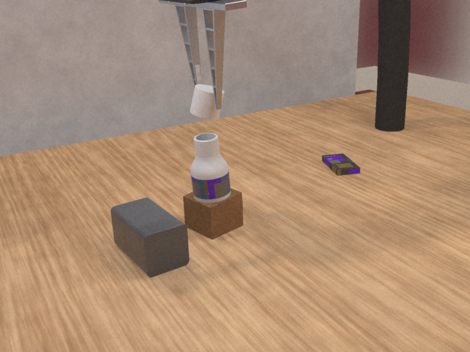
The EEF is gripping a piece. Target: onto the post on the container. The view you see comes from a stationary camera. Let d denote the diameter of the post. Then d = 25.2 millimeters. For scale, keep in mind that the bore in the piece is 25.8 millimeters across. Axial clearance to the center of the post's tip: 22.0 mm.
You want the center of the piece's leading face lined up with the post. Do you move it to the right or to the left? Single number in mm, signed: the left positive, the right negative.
1.2
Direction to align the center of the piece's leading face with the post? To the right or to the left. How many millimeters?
Left, 1.2 mm
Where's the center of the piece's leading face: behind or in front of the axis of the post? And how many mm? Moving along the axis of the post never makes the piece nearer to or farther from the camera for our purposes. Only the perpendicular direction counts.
Unclear from this view: somewhere between 4.0 mm behind and 18.0 mm behind. I'd look again from closer, or from another side.
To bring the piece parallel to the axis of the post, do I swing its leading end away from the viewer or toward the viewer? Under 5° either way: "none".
none
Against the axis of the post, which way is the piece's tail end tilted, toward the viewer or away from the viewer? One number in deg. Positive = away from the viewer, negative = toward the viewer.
0.5
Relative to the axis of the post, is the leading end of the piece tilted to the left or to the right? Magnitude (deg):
Left, 18.1°
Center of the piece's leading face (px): x=204, y=114
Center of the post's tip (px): x=205, y=137
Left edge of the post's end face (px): x=194, y=138
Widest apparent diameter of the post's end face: 23 px
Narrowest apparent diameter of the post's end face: 8 px
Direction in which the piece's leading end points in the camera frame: [-0.23, 0.90, 0.37]
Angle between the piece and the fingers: 18.0°
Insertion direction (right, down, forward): [0.08, 0.91, 0.41]
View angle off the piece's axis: 73.9°
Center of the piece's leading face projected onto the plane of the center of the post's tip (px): x=206, y=134
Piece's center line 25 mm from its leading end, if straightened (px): x=201, y=90
